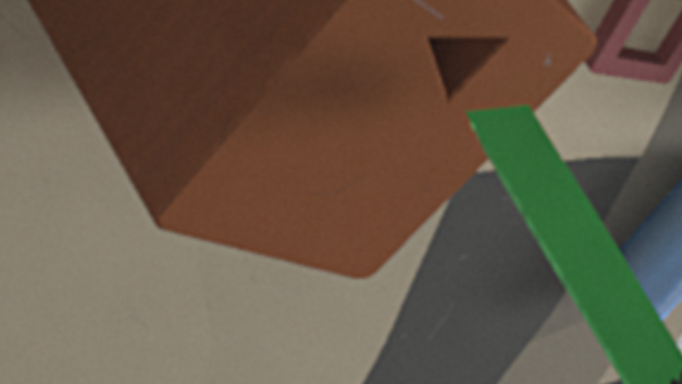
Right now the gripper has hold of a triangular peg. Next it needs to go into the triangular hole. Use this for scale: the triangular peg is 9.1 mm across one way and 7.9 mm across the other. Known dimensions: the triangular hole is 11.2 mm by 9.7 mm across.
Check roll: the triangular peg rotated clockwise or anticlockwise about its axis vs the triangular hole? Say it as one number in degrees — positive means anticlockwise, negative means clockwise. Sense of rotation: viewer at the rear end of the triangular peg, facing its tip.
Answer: +6
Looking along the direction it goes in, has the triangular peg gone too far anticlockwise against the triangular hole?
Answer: Yes
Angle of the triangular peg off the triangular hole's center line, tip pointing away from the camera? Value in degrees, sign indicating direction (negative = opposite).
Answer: -1
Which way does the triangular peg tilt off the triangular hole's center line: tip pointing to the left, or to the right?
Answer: right
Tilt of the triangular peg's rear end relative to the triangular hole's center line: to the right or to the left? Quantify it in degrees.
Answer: 3 degrees left
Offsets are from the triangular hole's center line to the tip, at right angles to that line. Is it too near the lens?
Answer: No
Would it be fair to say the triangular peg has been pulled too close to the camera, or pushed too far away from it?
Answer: pushed
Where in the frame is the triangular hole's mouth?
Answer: (461, 60)
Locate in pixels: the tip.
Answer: (493, 123)
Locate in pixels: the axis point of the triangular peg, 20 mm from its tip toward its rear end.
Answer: (567, 245)
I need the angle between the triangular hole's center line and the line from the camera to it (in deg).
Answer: 50
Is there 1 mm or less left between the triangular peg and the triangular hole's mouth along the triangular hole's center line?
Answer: no
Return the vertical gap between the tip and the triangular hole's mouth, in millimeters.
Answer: 7
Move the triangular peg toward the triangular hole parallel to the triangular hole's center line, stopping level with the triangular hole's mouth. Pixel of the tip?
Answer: (464, 82)
